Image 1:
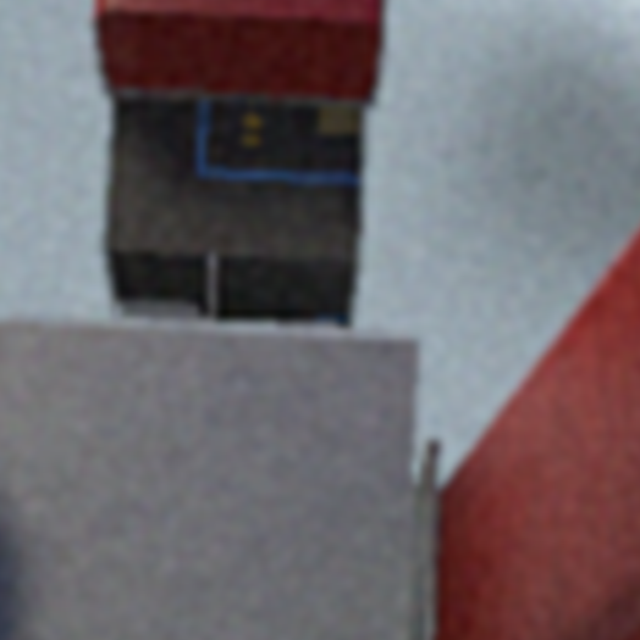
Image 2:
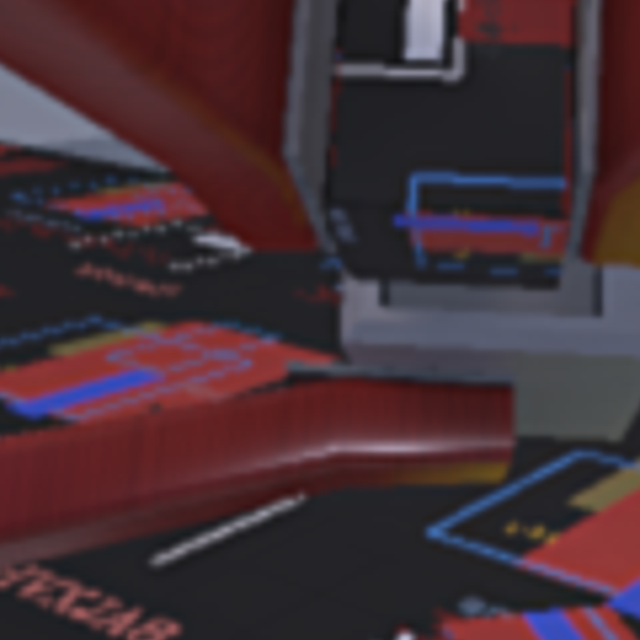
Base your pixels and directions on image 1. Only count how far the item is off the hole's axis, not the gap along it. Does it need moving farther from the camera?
Yes.

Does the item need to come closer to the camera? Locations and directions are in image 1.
No.
